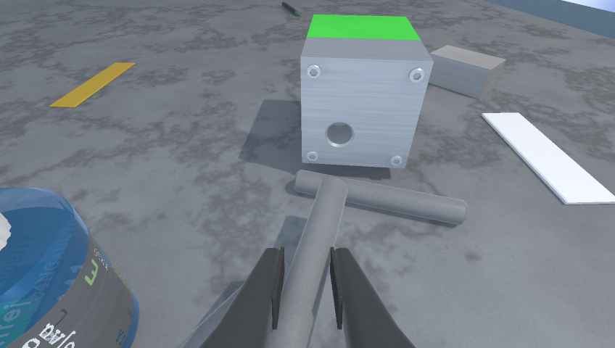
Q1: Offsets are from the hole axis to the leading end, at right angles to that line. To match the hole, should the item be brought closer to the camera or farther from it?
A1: Closer
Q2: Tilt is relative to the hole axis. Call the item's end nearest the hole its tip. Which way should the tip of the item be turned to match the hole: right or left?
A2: Left
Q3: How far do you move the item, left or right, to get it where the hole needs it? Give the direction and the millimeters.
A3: 1.5 mm right
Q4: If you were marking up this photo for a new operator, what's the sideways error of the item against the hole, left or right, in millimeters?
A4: Left, 1.5 mm
